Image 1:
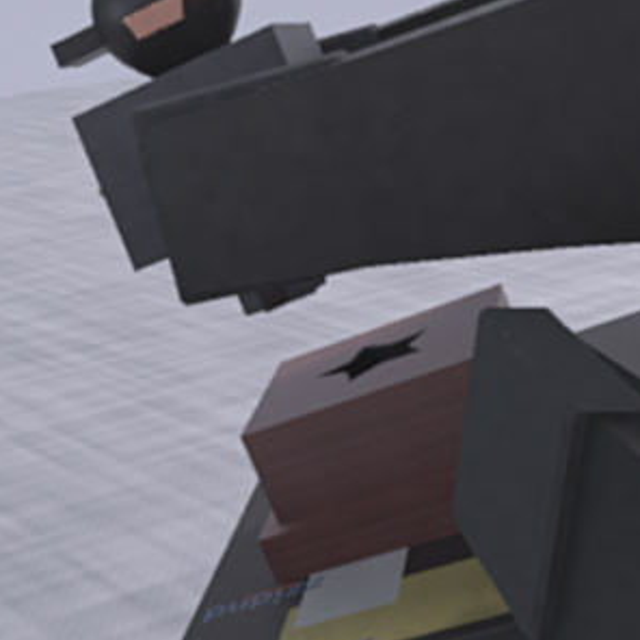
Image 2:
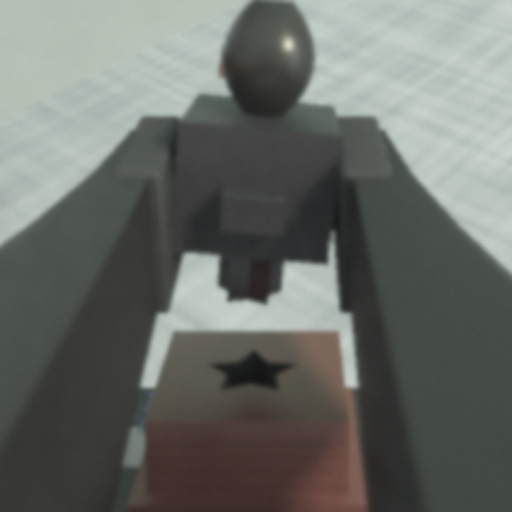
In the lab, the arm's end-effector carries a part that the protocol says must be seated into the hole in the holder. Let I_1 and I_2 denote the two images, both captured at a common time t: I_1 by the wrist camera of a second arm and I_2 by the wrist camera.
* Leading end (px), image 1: (288, 301)
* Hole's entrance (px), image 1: (375, 357)
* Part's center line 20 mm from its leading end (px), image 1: (213, 118)
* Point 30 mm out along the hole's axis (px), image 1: (258, 83)
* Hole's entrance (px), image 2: (251, 371)
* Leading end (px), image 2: (248, 293)
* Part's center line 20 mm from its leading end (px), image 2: (260, 152)
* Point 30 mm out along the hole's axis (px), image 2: (249, 151)
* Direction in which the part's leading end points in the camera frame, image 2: [-0.09, 0.97, 0.23]
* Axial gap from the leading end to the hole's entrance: 8.7 mm
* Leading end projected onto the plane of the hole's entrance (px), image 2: (249, 351)
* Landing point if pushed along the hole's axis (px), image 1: (321, 377)

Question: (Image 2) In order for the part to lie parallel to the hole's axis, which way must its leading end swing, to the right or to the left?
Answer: Right

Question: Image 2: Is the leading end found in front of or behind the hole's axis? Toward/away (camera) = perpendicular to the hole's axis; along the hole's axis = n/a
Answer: Behind

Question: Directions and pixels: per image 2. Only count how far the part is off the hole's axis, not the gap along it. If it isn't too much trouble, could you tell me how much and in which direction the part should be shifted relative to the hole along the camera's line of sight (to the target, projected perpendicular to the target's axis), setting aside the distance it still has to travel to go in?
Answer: 5.8 mm toward the camera

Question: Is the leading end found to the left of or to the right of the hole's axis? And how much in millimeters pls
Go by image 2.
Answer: Left, 0.3 mm

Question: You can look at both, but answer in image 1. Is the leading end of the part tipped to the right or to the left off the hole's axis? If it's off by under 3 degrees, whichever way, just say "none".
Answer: none
